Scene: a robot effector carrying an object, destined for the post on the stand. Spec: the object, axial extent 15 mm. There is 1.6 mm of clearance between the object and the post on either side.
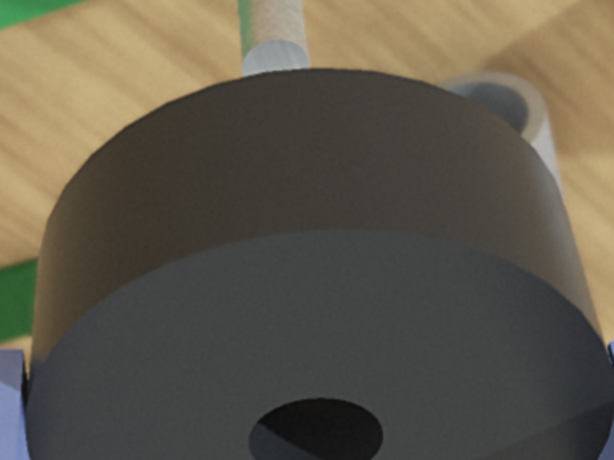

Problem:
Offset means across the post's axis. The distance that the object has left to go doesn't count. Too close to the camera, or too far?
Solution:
Too close.

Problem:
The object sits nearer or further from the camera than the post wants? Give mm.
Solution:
Nearer, 0.6 mm.

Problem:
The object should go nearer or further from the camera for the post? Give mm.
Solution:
Further, 0.6 mm.
